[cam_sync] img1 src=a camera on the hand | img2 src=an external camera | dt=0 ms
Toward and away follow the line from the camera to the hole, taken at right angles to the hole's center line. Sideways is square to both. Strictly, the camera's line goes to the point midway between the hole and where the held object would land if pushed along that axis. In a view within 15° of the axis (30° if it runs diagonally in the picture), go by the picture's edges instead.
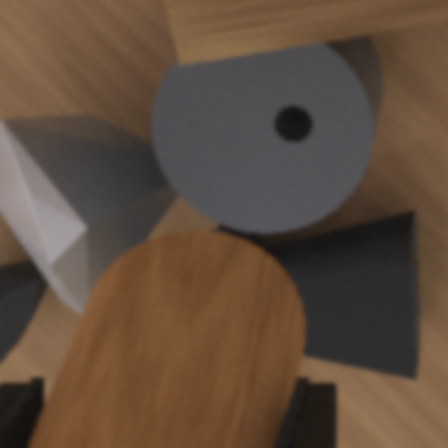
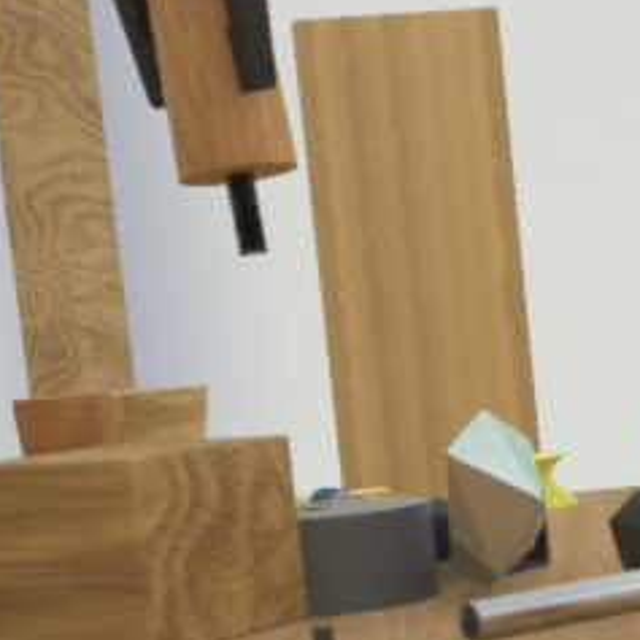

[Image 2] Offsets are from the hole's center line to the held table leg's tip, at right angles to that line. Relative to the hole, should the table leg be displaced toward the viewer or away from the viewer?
Away from the viewer
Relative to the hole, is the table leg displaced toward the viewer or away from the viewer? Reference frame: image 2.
Toward the viewer
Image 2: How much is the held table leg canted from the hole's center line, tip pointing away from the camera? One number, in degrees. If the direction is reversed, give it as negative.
-4
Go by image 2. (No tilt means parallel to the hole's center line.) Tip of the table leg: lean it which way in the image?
Left
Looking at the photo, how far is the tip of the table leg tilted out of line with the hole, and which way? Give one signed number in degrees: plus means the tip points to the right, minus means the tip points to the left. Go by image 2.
4°
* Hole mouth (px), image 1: (293, 124)
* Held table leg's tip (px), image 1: (215, 251)
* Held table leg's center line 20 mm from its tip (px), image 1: (194, 331)
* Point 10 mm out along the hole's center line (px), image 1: (285, 144)
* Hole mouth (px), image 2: (314, 508)
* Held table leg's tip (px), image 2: (253, 253)
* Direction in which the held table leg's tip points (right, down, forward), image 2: [0.17, 0.98, 0.08]
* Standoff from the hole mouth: 68 mm
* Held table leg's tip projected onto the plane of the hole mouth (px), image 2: (283, 513)
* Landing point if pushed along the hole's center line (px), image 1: (293, 80)
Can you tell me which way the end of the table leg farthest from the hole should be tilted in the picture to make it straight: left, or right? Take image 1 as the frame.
Left
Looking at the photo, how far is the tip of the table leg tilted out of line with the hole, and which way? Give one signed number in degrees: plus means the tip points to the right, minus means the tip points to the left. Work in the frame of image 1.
-5°
